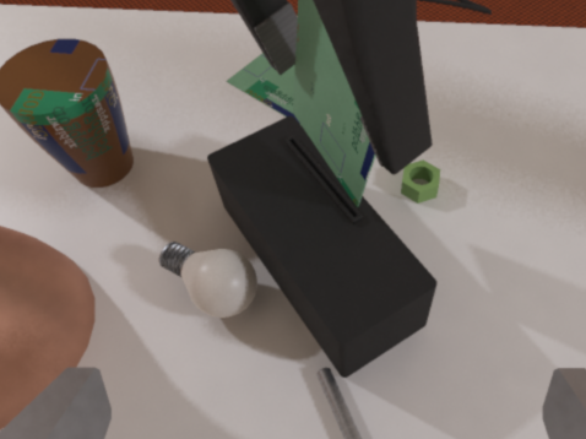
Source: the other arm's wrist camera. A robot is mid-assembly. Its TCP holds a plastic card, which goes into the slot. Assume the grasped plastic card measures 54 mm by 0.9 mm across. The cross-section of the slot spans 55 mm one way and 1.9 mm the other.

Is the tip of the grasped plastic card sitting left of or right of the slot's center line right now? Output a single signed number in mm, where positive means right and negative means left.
2.0

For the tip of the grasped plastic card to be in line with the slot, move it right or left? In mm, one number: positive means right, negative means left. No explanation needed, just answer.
-2.0

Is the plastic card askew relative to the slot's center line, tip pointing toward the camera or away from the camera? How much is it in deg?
13° away

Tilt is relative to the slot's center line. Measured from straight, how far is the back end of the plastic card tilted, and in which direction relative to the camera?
13°, toward the camera

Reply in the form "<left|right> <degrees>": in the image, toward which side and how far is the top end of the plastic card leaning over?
right 7

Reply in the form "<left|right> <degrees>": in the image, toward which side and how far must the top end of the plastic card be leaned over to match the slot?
left 7

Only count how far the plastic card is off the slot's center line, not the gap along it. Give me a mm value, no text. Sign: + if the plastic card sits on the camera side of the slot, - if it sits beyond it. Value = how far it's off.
-2.1

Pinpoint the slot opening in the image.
(321, 175)

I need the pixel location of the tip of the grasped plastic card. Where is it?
(324, 158)

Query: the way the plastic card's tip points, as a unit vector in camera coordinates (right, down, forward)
[-0.11, 0.33, 0.94]

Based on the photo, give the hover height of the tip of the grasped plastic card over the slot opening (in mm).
9.0

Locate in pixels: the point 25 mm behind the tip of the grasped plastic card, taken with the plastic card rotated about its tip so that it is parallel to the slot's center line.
(321, 116)

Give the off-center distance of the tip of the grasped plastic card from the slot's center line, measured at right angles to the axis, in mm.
2.8
